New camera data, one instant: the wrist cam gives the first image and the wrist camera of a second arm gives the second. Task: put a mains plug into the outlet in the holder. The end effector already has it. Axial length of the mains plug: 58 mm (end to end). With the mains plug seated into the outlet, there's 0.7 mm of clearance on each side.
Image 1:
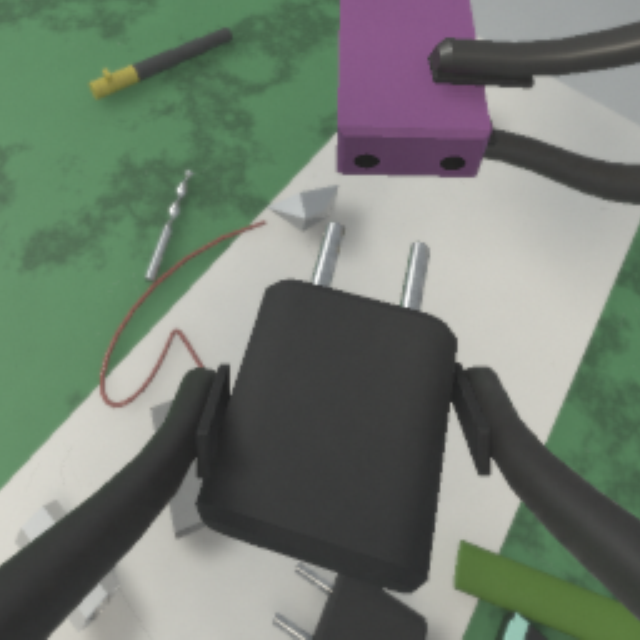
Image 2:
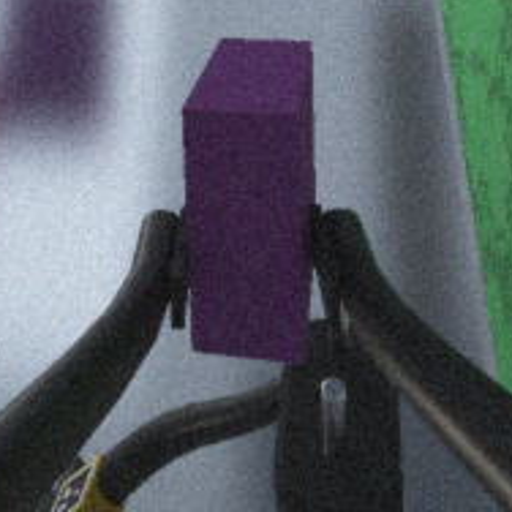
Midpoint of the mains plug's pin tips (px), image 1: [378, 235]
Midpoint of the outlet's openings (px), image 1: [409, 162]
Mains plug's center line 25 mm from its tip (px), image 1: [352, 350]
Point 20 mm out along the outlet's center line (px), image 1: [415, 248]
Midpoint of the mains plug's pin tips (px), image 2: [335, 337]
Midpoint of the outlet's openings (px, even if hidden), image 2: [271, 297]
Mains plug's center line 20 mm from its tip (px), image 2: [338, 411]
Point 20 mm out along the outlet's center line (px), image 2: [274, 398]
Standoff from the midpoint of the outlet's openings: 12 mm
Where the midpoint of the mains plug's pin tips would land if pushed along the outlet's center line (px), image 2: [334, 278]
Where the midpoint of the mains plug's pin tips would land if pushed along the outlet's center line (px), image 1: [377, 187]

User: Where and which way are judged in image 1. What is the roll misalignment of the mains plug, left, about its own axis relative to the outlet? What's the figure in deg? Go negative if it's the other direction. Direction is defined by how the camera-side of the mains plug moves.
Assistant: 0.0

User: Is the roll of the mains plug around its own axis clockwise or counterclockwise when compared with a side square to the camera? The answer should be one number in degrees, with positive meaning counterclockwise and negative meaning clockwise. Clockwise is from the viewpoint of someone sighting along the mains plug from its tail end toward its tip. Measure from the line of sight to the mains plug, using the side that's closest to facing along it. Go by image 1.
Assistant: 2.5

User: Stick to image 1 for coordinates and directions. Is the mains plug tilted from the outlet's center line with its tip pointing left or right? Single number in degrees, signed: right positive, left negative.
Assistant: 13.1

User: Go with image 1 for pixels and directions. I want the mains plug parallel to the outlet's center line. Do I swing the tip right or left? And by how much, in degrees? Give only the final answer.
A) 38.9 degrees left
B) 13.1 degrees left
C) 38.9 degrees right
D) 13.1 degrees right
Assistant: B

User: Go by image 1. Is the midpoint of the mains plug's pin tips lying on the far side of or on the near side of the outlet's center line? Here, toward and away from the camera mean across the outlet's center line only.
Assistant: Far side

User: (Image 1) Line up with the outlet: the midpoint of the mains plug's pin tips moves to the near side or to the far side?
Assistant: Near side

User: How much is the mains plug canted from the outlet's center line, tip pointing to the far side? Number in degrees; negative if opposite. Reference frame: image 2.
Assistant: -13.1

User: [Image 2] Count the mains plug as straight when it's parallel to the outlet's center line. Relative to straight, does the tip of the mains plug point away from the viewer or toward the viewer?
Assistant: toward

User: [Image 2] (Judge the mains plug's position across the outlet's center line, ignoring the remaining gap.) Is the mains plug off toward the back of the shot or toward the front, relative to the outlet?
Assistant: Toward the back

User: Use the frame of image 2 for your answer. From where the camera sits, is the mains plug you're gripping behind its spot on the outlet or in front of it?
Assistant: Behind

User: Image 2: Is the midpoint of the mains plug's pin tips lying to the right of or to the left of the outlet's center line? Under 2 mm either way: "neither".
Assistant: Right

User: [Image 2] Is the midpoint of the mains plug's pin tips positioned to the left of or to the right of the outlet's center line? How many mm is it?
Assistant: 12 mm right
